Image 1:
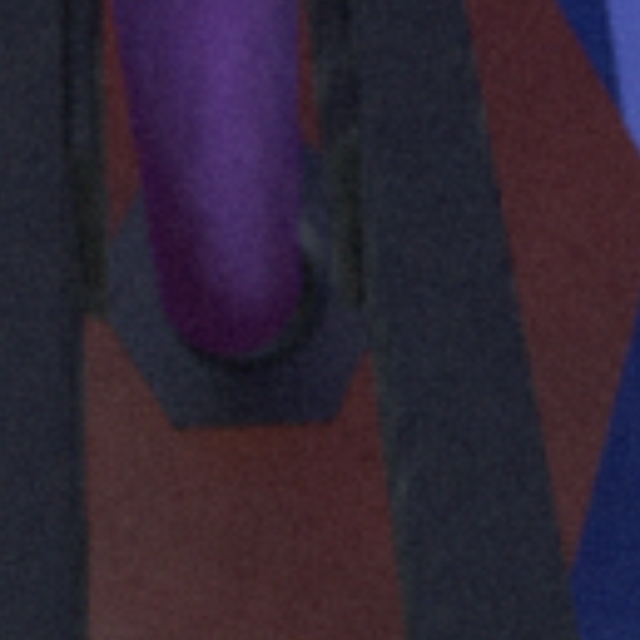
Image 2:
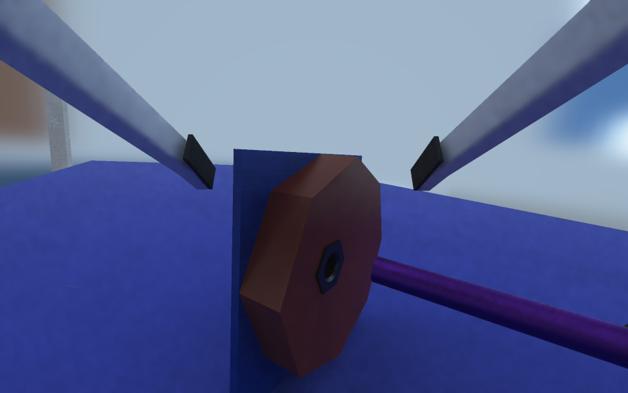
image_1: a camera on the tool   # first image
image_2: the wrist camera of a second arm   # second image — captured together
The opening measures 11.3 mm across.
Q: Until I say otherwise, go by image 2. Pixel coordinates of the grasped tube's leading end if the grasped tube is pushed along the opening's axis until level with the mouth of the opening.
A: [334, 256]
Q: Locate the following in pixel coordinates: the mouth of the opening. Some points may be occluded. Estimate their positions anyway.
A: [332, 266]
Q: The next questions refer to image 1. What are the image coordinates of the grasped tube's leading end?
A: [228, 279]
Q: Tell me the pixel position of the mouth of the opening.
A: [243, 280]
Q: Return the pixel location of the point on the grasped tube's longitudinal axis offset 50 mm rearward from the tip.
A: [210, 66]
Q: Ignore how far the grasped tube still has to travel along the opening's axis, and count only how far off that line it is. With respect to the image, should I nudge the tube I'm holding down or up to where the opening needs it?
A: up
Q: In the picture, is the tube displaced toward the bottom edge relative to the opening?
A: Yes
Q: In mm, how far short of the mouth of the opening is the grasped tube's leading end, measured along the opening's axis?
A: 19 mm
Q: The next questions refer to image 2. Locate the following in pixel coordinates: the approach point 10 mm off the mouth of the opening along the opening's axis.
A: [352, 273]
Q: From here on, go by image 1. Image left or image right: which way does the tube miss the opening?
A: Image left
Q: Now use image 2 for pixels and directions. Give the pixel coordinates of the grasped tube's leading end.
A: [375, 269]
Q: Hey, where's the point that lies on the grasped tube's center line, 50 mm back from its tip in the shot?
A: [530, 317]
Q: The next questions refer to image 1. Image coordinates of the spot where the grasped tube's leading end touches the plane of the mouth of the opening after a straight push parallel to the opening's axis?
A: [232, 338]
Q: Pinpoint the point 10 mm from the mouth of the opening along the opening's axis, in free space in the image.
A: [241, 249]
